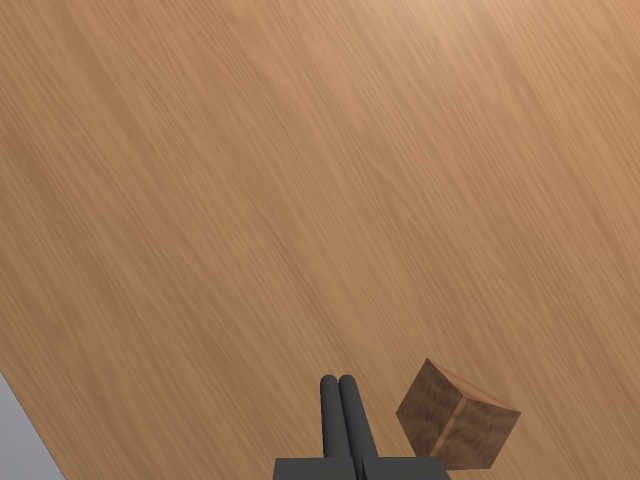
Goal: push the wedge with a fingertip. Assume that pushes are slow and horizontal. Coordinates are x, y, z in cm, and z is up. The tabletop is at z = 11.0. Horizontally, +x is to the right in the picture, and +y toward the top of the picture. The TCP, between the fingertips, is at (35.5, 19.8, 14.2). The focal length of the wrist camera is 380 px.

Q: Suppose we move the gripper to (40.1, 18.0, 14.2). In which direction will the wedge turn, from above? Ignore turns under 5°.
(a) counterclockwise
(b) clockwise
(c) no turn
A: c
